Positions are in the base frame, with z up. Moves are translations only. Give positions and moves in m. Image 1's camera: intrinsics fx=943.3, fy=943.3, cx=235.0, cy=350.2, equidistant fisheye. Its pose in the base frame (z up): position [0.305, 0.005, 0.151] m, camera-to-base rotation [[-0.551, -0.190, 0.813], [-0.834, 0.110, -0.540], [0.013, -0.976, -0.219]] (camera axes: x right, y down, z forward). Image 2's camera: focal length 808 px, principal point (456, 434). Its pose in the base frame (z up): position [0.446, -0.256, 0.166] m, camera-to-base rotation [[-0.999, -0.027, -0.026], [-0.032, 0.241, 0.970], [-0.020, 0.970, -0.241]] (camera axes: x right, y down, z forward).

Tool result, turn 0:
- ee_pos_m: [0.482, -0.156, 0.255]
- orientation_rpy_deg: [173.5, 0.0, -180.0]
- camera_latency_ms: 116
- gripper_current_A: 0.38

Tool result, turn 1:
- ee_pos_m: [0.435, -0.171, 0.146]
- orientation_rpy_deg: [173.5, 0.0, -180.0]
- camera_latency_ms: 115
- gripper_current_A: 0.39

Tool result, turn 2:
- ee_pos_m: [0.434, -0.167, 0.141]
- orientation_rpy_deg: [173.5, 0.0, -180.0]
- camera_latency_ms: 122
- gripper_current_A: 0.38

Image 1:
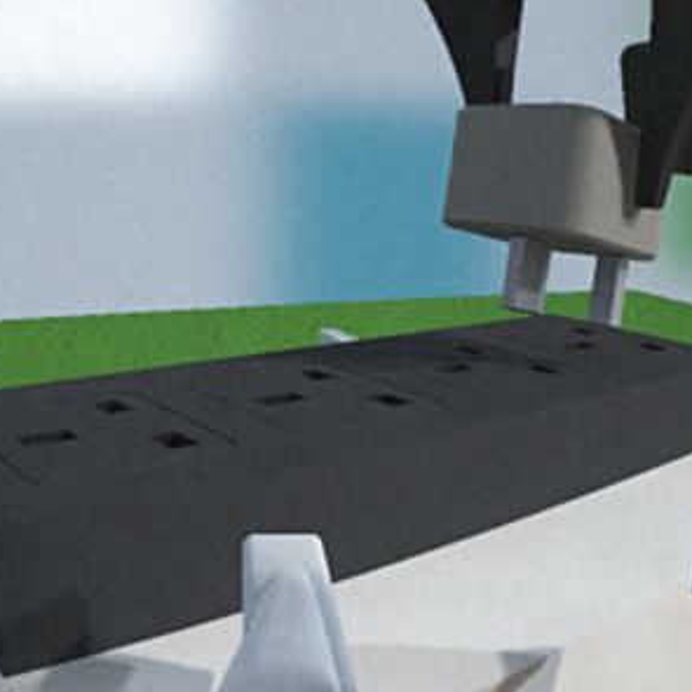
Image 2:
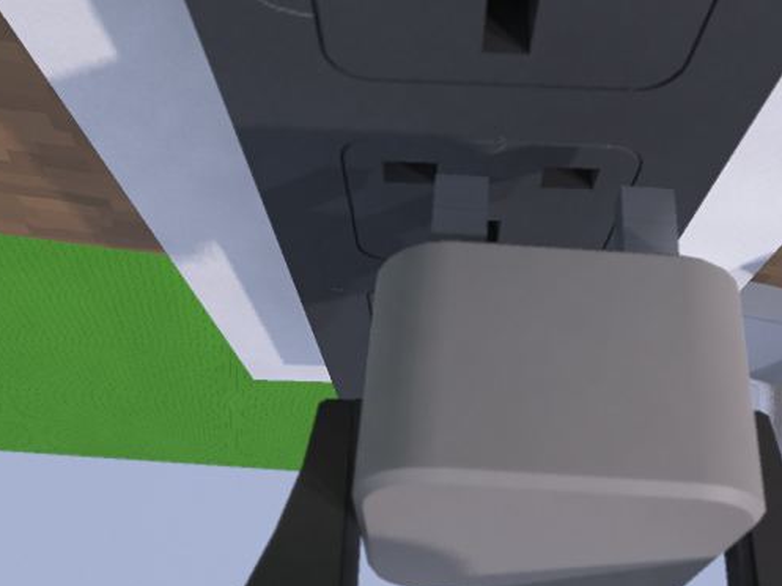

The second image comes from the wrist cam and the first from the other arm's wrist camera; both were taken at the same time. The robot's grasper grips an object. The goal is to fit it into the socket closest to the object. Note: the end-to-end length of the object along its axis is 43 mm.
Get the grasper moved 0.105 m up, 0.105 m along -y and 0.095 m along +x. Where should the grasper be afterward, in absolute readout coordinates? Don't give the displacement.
[0.529, -0.272, 0.246]
